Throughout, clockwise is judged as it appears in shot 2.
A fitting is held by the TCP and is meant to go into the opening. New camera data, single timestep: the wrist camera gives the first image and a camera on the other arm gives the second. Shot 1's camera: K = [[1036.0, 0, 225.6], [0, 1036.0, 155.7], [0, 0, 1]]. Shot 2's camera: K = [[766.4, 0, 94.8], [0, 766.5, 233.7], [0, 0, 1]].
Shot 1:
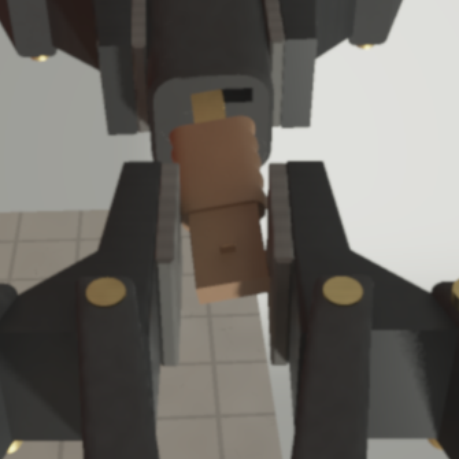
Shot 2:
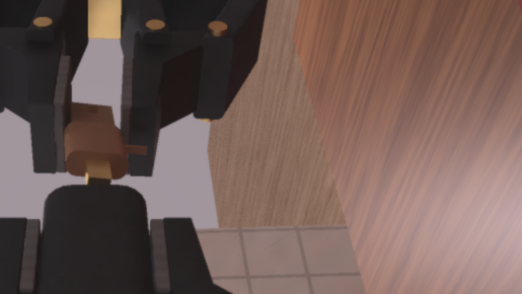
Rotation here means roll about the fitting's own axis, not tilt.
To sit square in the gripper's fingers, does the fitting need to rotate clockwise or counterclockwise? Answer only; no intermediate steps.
counterclockwise

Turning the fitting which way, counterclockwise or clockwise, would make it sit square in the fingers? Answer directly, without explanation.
counterclockwise
